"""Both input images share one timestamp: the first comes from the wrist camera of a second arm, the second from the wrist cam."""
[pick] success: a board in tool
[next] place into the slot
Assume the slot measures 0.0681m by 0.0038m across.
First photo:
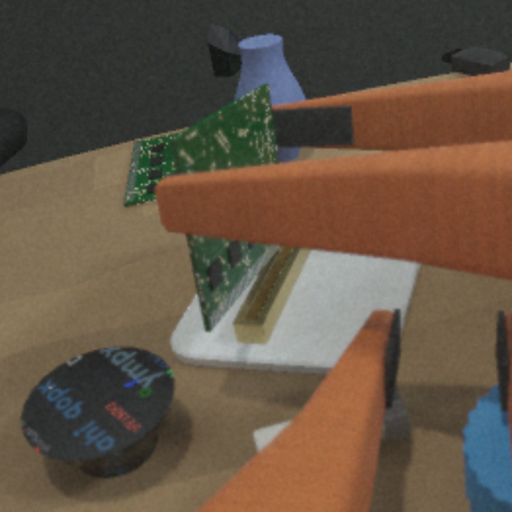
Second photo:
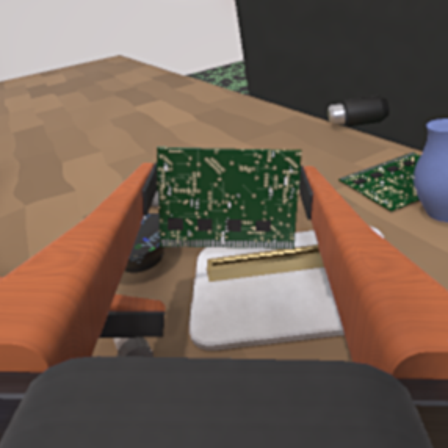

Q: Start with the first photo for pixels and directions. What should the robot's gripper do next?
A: Tilt the board's top 2.5° to the left and 9.9° toward the viewer, pivoting on its lower end. Shift the board 11.3 mm to the right and 22.8 mm away from the viewer. Then slide it straight in.
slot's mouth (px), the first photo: (283, 254)
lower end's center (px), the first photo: (251, 279)
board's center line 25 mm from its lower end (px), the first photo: (238, 199)
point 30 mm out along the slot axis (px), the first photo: (268, 172)
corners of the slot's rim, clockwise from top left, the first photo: (305, 202), (315, 202), (256, 319), (244, 318)
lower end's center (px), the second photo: (227, 247)
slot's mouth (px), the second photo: (280, 254)
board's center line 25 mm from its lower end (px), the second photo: (228, 201)
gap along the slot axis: 7.8 mm
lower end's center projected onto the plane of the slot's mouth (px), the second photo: (229, 260)
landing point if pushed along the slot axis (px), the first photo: (256, 301)

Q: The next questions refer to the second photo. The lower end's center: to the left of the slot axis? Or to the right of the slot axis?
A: left

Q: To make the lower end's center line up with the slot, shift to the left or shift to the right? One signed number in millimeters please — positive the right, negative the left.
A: 25.3
